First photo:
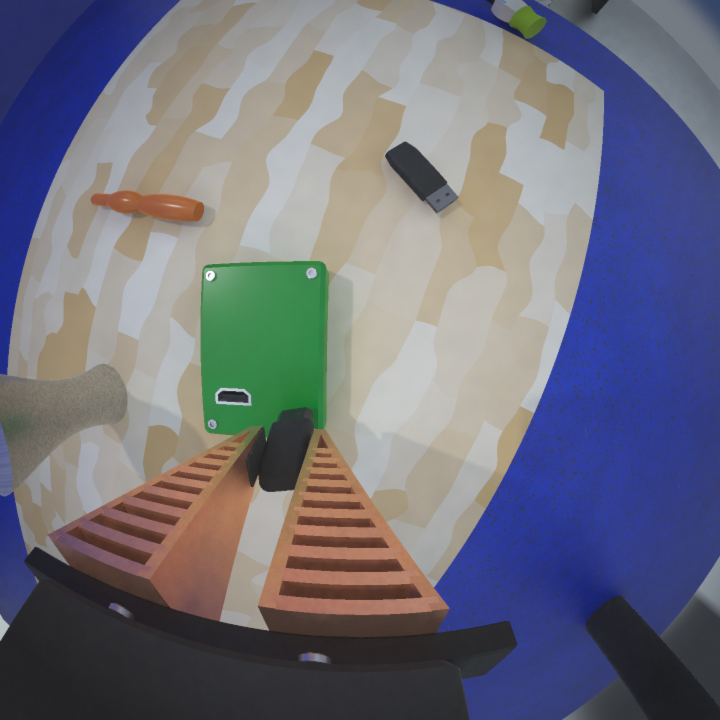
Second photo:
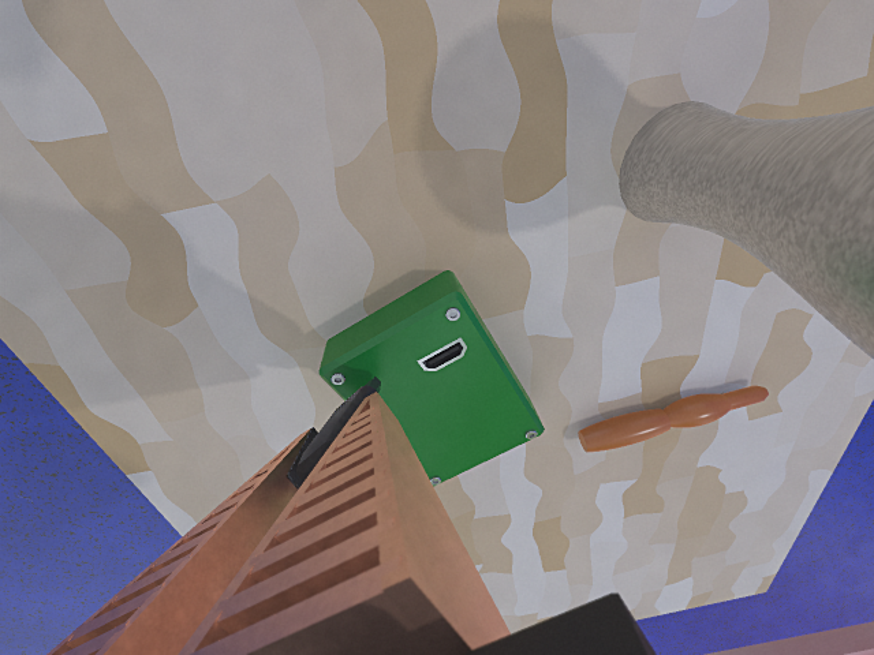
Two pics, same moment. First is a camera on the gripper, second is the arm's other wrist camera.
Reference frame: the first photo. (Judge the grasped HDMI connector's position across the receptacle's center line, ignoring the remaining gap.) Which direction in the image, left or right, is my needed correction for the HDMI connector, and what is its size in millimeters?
Left, 27.8 mm
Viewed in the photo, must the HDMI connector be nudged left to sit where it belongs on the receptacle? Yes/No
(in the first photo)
Yes
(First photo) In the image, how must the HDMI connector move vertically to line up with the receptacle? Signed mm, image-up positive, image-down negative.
+5.4 mm
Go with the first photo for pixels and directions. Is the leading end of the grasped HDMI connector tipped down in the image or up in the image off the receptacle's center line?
Up
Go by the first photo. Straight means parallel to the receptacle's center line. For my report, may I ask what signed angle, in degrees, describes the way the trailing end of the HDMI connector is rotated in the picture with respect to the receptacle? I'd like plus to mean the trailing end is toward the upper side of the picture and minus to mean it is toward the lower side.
-19.2°
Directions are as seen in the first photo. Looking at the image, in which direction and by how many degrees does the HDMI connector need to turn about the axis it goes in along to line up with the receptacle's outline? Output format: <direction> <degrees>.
clockwise 12.1
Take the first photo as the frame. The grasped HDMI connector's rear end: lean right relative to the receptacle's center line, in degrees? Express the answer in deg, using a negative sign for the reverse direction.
1.0
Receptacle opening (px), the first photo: (232, 396)
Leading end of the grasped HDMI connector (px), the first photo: (295, 413)
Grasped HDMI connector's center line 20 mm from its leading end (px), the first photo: (288, 445)
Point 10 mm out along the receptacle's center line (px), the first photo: (224, 402)
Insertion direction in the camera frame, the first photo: [-0.03, -0.11, 0.99]
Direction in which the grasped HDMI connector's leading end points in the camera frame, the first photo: [-0.04, -0.43, 0.90]
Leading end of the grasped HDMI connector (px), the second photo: (365, 393)
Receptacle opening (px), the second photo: (444, 356)
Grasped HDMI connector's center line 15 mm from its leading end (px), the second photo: (351, 415)
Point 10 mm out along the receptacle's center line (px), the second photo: (448, 375)
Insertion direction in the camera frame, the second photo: [-0.11, -0.50, 0.86]
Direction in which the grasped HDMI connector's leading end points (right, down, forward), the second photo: [0.08, -0.25, 0.97]
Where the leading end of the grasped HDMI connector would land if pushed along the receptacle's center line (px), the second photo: (365, 386)
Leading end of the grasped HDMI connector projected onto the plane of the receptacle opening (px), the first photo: (297, 410)
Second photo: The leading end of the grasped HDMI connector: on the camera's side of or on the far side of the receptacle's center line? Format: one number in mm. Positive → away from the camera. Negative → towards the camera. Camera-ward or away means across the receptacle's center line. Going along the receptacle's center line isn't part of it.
9.8
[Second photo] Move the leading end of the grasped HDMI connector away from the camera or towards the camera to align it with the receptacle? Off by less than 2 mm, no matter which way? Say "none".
Towards
